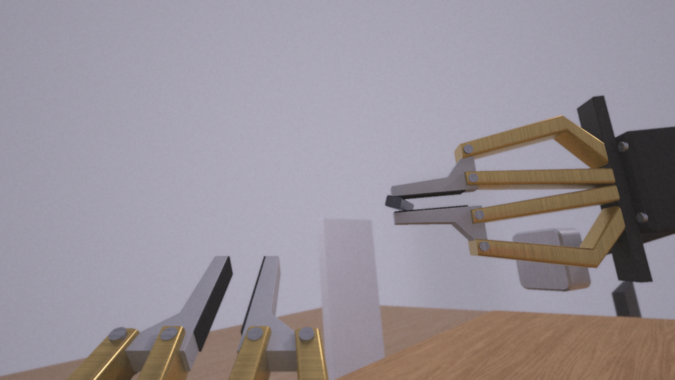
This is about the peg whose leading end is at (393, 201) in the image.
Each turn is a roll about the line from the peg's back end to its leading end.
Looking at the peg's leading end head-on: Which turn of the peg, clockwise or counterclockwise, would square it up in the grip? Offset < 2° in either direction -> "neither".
Counterclockwise

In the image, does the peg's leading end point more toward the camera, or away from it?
Toward

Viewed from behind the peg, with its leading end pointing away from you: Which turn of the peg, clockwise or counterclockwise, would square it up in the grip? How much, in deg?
20° clockwise
